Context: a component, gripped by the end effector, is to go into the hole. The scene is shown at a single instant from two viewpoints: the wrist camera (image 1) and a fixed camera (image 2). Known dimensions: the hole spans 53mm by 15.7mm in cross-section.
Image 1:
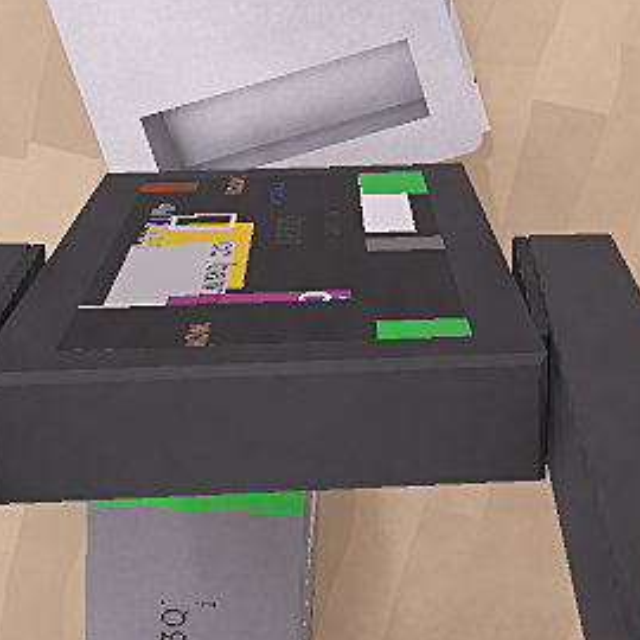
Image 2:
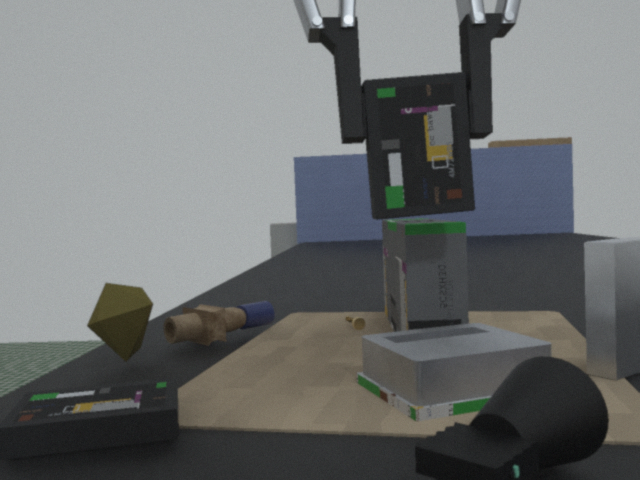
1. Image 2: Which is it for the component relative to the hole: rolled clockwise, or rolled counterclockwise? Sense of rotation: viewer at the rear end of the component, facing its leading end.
clockwise
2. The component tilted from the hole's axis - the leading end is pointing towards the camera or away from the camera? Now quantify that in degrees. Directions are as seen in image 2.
away, 1.4 degrees
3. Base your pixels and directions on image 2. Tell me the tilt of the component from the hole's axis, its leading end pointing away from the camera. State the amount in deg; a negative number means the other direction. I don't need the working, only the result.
1.4
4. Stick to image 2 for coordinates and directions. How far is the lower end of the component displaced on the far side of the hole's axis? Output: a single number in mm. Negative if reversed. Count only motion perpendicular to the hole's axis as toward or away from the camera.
-2.0
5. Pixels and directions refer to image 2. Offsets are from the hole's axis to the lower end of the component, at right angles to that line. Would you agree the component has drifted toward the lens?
Yes
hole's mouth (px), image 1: (285, 117)
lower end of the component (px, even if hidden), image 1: (287, 208)
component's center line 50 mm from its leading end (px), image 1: (273, 350)
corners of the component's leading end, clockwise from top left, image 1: (113, 176), (456, 166), (456, 238), (117, 249)
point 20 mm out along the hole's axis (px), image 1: (276, 143)
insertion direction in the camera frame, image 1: [-0.01, -0.21, 0.98]
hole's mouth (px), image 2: (436, 334)
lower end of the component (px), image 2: (423, 215)
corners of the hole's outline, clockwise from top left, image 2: (382, 337), (473, 326), (490, 331), (396, 343)
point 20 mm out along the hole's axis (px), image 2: (435, 295)
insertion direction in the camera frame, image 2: [0.04, 1.00, 0.05]
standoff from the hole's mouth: 60.6 mm
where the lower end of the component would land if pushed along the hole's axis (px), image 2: (426, 335)
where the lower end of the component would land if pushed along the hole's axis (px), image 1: (312, 112)
